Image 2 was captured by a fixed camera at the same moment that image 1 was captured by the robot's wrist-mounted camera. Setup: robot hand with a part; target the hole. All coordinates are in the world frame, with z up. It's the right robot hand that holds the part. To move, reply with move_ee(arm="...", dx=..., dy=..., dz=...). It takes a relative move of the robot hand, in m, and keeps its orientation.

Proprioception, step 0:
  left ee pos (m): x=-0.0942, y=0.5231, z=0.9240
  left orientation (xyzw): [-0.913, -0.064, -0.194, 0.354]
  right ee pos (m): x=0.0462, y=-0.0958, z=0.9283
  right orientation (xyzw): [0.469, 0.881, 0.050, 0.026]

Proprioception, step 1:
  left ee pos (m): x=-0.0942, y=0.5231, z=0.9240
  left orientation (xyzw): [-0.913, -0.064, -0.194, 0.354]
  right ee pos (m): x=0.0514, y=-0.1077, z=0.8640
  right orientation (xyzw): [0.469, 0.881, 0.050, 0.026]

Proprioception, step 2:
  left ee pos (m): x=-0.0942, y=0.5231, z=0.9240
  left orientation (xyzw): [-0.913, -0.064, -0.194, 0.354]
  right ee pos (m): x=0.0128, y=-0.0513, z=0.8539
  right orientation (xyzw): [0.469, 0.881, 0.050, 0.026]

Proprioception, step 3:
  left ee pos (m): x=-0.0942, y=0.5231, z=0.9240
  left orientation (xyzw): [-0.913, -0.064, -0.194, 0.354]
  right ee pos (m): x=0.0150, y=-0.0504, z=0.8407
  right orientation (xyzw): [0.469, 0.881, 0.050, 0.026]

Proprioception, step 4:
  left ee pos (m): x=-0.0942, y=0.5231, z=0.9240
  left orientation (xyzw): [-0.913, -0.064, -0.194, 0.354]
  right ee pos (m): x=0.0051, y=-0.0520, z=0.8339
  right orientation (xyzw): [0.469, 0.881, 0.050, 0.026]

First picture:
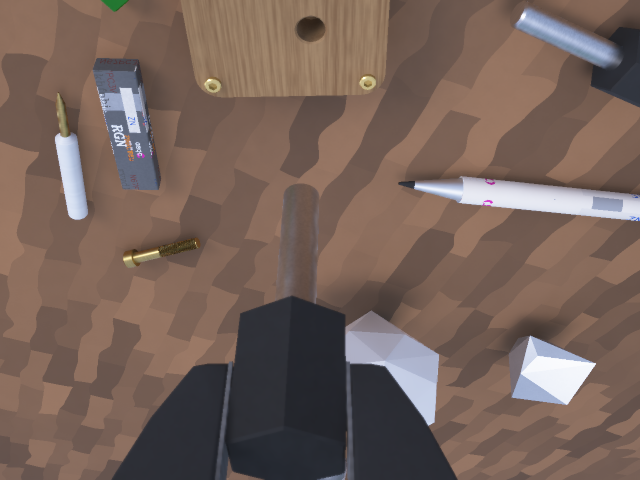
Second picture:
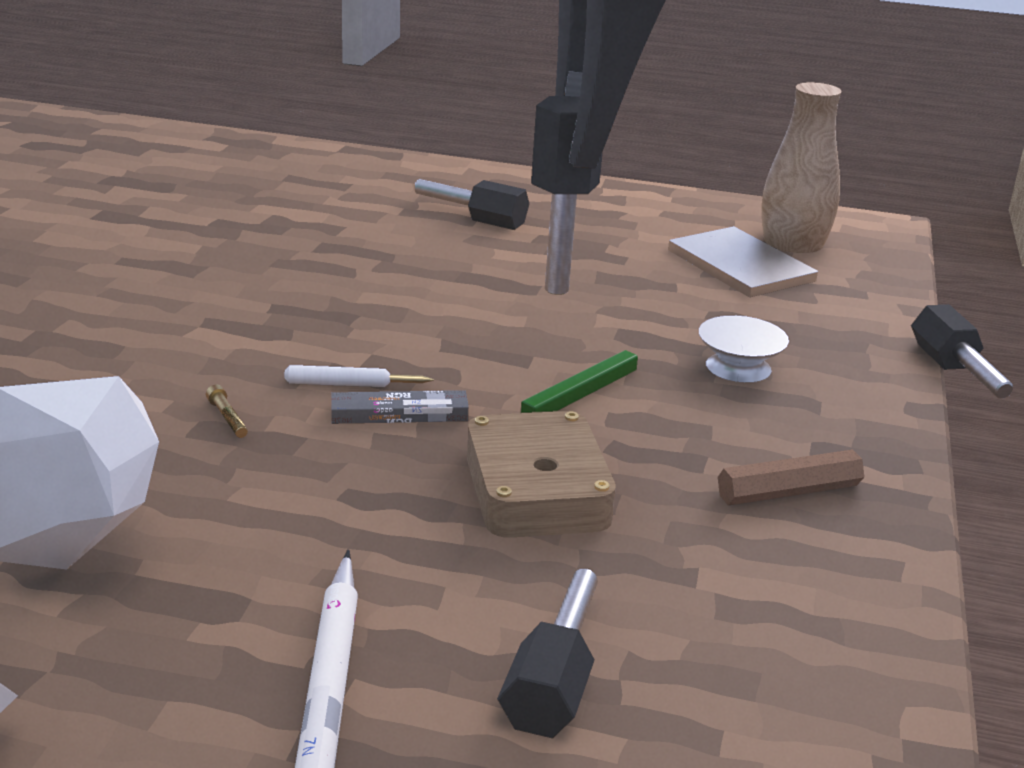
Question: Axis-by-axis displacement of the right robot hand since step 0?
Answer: x=-0.0411, y=0.0438, z=-0.0944
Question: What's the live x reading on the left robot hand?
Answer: -0.0942 m
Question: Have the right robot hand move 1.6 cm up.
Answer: move_ee(arm="right", dx=0.0000, dy=0.0000, dz=0.0160)
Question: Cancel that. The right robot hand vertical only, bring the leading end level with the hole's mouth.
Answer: move_ee(arm="right", dx=0.0000, dy=0.0000, dz=-0.0687)
